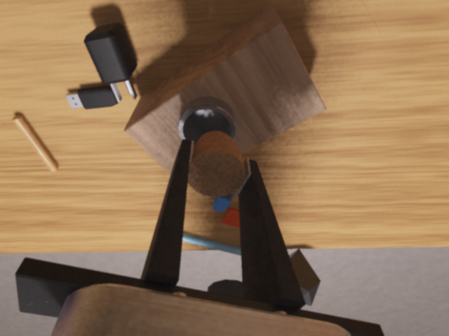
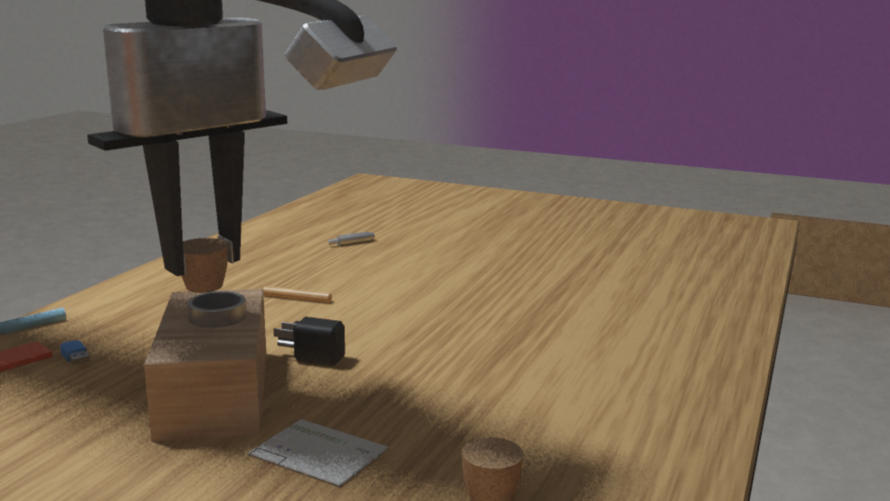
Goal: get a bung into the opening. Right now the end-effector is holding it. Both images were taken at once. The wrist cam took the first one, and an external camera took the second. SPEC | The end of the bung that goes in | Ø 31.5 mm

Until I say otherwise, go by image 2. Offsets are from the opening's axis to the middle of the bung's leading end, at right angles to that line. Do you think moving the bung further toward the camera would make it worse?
Yes
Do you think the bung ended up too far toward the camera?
Yes
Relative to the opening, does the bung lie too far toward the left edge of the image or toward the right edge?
It lies too far toward the left edge.
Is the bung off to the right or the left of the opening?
It's off to the left.
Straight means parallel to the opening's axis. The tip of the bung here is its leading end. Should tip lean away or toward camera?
toward
